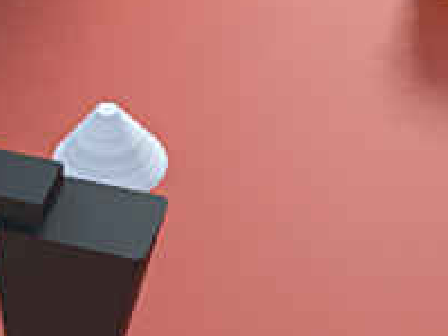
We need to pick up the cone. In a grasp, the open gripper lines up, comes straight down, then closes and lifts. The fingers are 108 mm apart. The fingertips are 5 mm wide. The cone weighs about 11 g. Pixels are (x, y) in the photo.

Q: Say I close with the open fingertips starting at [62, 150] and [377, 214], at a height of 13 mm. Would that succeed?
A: No
